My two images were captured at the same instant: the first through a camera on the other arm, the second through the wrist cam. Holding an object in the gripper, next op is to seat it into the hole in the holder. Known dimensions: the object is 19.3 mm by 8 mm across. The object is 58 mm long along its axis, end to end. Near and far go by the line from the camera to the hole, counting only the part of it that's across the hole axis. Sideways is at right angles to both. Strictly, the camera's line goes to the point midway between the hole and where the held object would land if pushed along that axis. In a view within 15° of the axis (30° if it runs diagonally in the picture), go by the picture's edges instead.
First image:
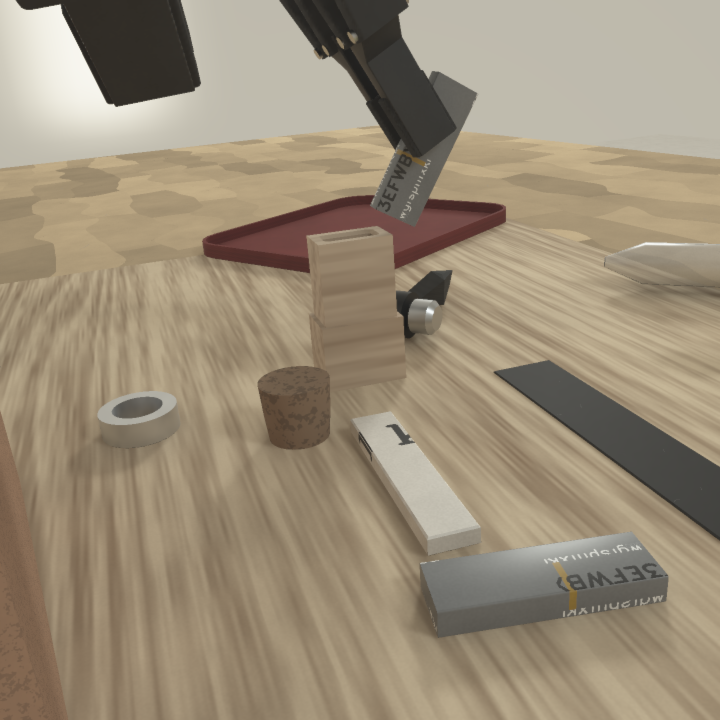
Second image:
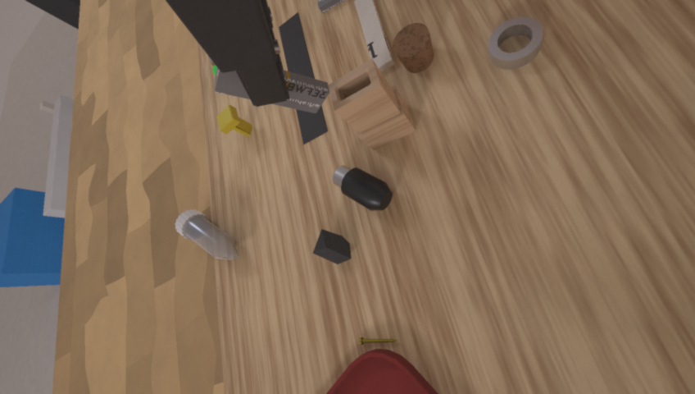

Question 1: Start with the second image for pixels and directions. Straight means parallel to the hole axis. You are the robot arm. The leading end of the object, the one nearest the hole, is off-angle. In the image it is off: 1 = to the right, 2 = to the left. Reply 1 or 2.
1
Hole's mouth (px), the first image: (348, 235)
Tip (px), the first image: (392, 216)
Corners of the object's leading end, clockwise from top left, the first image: (369, 205), (408, 223), (415, 227), (375, 209)
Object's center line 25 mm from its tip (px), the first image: (418, 159)
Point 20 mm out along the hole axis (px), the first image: (345, 185)
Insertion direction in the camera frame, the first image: [0.07, 0.92, 0.37]
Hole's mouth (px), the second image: (352, 85)
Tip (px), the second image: (321, 98)
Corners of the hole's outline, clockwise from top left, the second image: (336, 87), (366, 69), (370, 82), (339, 100)
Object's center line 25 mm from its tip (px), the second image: (281, 88)
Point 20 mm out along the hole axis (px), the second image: (335, 65)
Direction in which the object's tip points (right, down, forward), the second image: [0.85, 0.04, 0.53]
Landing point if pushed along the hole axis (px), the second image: (325, 102)
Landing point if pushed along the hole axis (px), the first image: (393, 228)
